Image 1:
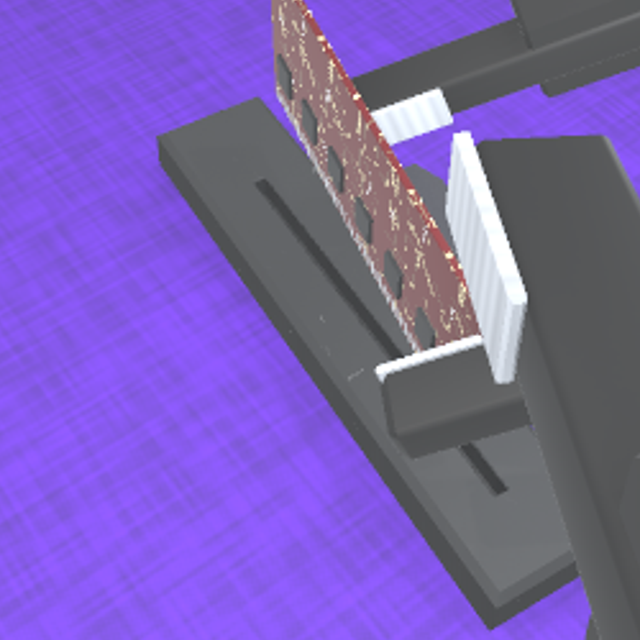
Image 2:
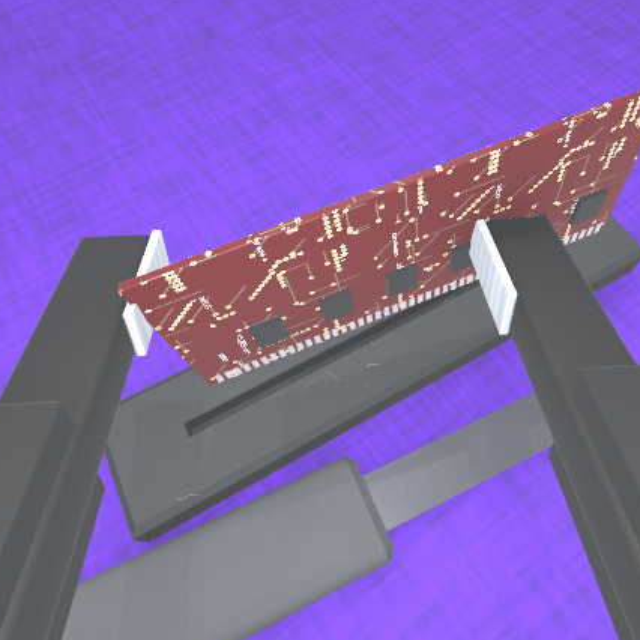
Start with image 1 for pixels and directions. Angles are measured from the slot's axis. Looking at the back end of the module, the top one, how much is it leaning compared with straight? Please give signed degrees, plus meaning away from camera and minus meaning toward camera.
-6°
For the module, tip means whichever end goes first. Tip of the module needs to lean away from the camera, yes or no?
No
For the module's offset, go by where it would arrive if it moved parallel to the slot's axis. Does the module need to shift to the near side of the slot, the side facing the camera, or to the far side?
near
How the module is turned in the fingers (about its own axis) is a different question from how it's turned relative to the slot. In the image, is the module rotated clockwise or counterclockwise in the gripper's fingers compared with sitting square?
counterclockwise
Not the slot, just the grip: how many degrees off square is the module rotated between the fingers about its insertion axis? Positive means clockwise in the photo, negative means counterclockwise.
-17°
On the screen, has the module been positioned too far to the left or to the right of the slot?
It has been positioned too far to the left.
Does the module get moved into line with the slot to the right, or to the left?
right
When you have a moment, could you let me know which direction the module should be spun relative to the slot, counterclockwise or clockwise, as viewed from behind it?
Counterclockwise
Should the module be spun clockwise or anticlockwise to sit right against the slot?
anticlockwise
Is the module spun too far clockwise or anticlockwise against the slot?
clockwise
